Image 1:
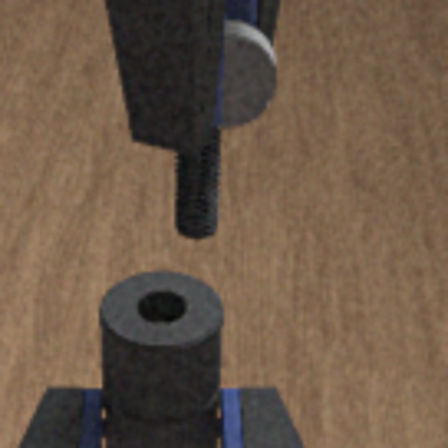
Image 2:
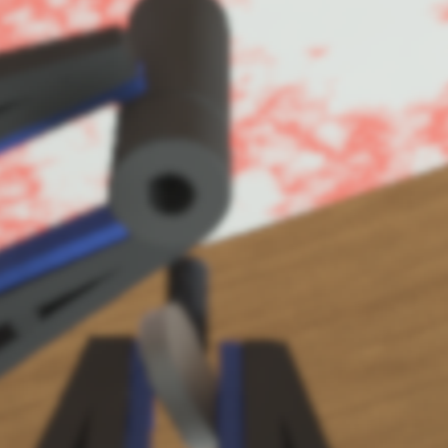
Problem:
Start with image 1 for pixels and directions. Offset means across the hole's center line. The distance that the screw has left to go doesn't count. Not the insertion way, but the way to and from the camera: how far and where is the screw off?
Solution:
0.8 mm too far from the camera

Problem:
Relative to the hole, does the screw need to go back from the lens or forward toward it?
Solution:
Forward toward the lens, 0.8 mm.

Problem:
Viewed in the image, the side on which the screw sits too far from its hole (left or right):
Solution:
Right

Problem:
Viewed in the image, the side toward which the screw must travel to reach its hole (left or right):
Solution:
Left
